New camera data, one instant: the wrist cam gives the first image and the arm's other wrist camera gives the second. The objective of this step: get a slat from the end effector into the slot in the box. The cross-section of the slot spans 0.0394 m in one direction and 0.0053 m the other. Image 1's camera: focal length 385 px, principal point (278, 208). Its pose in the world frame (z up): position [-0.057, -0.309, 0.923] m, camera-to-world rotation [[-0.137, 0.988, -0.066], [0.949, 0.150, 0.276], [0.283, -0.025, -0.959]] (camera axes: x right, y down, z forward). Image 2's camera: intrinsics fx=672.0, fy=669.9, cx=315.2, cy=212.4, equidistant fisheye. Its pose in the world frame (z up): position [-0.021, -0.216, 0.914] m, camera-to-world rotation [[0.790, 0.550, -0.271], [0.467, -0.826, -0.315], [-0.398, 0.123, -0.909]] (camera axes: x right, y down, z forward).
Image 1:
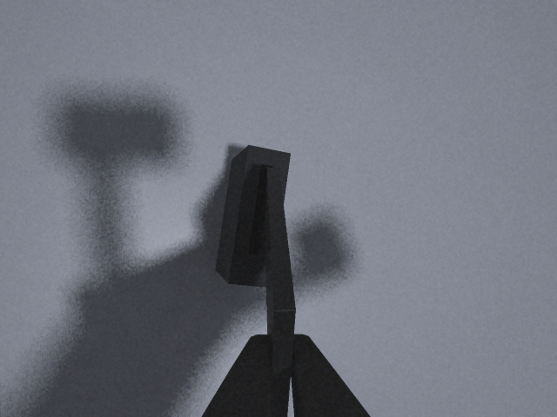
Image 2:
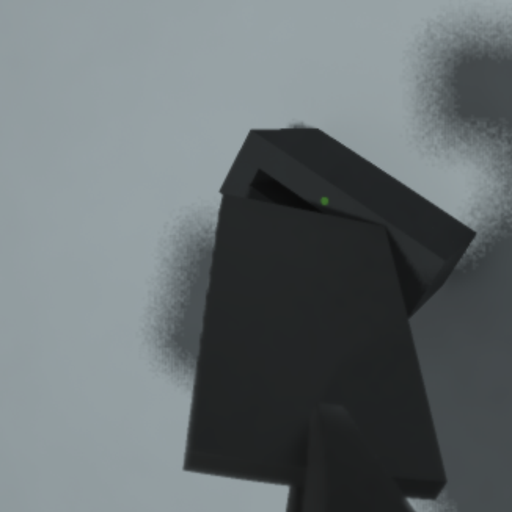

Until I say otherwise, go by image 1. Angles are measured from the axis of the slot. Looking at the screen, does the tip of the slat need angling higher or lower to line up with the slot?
Lower
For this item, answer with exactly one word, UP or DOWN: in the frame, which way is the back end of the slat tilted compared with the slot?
DOWN
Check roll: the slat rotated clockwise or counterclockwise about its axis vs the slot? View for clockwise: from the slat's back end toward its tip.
counterclockwise
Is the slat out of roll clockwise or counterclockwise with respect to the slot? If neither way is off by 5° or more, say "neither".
counterclockwise
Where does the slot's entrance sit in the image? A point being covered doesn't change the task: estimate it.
(260, 209)
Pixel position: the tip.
(271, 211)
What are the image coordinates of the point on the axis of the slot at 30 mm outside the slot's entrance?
(280, 208)
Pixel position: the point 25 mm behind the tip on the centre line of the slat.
(273, 247)
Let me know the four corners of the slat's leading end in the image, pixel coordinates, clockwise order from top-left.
(266, 167), (279, 167), (276, 249), (265, 249)
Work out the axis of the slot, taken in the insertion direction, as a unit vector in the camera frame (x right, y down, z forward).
[-0.28, 0.02, 0.96]
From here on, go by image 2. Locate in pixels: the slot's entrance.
(314, 218)
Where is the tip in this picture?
(302, 218)
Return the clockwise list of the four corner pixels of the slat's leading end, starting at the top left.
(222, 192), (384, 226), (378, 242), (218, 210)
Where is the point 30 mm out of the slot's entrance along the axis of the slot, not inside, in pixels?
(257, 237)
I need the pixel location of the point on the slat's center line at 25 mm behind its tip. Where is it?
(306, 281)
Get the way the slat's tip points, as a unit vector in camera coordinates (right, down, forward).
[-0.05, -0.50, 0.86]
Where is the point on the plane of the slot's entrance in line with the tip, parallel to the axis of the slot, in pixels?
(320, 212)
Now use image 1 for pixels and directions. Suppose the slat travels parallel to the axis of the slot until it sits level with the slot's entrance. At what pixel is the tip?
(265, 211)
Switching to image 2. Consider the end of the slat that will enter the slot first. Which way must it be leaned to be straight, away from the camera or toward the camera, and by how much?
Toward the camera, 17.3°
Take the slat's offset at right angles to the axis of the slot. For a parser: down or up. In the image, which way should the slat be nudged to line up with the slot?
down
